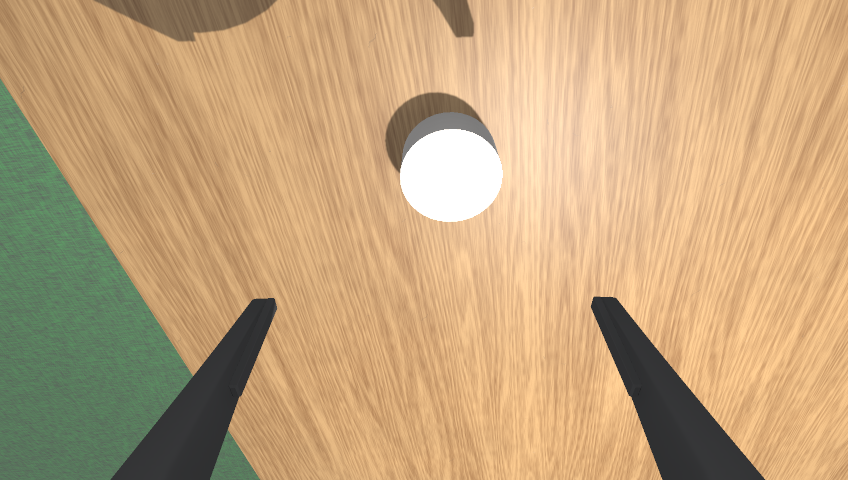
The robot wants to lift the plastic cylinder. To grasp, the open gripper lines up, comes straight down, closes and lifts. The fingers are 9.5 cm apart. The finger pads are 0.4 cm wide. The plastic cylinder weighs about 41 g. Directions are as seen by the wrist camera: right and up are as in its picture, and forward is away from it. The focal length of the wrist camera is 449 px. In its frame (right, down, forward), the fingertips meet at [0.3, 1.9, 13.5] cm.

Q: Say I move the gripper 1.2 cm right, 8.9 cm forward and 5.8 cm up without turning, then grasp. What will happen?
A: It's held firmly, and lifts cleanly.

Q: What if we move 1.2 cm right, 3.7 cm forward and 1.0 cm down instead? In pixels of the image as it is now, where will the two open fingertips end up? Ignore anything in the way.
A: [338, 314] and [587, 313]

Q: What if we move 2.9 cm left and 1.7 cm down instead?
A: [180, 358] and [494, 357]
